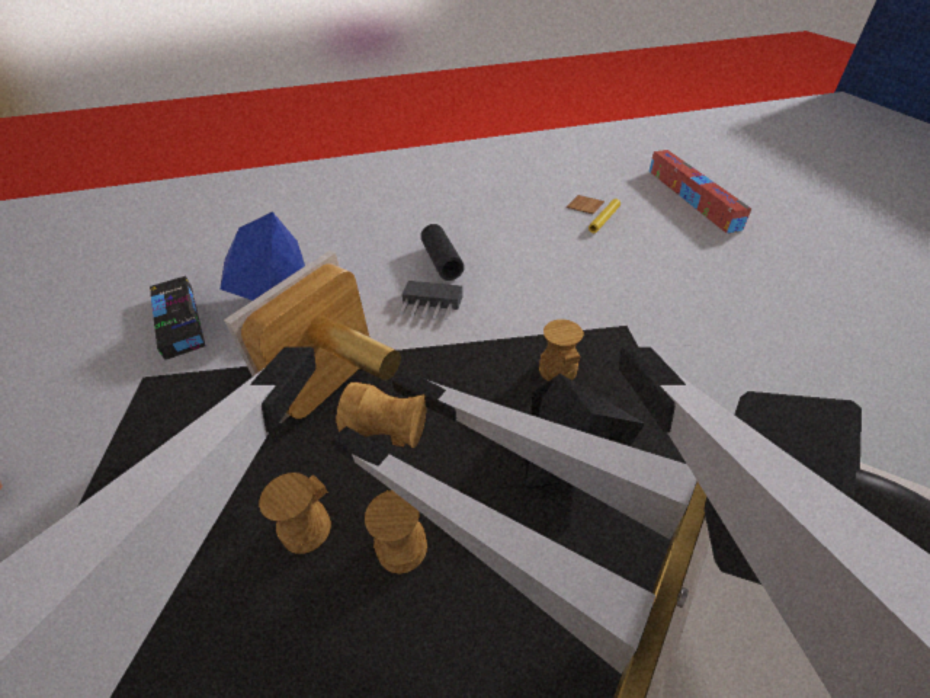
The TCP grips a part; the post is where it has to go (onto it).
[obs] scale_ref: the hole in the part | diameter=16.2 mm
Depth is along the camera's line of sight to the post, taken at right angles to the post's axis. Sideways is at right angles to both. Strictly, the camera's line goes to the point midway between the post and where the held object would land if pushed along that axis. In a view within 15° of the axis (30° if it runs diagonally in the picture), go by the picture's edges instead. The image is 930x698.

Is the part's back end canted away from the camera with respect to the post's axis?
Yes
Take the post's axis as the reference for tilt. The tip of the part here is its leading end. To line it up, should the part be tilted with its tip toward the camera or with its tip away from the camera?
Tilt it 11.7° with its tip away from the camera.
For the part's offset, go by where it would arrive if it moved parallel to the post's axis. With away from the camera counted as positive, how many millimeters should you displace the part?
20 mm
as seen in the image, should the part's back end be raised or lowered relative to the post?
it should be lowered.
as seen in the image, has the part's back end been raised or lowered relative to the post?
it's been raised.
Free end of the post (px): (390, 365)
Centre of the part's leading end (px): (348, 407)
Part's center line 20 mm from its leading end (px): (392, 416)
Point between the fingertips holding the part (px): (371, 407)
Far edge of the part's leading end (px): (357, 412)
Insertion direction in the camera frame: [-0.83, -0.36, 0.42]
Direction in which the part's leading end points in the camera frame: [-0.97, -0.15, 0.18]
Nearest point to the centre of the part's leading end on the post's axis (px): (397, 368)
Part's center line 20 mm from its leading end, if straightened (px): (383, 427)
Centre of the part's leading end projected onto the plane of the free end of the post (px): (340, 403)
